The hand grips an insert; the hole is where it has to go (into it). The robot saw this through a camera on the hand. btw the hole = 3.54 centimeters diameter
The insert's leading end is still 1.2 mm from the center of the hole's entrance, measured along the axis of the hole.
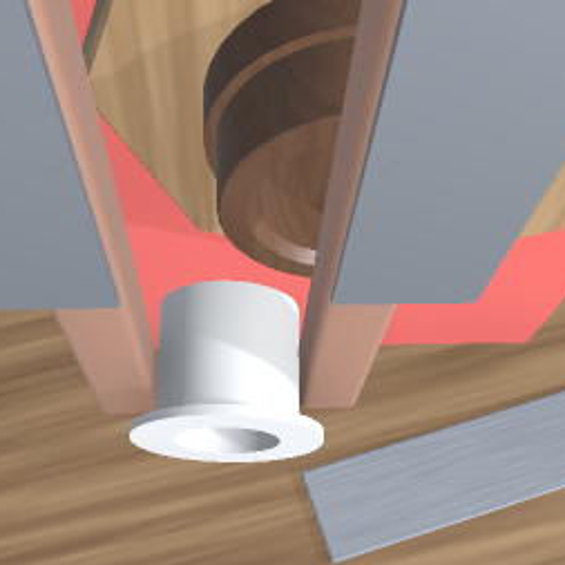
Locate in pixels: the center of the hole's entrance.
[360, 211]
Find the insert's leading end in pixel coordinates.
[229, 311]
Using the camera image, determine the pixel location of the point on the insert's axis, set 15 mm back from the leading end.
[228, 377]
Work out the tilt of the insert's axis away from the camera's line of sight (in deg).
66.8 deg
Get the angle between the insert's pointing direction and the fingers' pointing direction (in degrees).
92.8 deg
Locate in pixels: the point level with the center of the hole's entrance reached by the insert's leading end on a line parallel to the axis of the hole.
[229, 306]
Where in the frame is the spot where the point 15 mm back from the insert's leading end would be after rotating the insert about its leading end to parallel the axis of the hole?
[231, 376]
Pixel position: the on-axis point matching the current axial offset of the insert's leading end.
[361, 217]
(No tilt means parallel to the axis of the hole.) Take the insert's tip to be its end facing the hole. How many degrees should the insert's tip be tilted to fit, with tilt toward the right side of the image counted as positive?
-2.9°
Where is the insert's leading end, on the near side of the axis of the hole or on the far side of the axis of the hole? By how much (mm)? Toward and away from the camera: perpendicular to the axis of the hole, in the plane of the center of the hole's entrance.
far side, 33 mm
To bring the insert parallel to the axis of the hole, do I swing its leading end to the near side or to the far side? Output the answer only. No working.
far side
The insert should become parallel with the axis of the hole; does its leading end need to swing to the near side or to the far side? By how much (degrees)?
far side, 2.6 deg
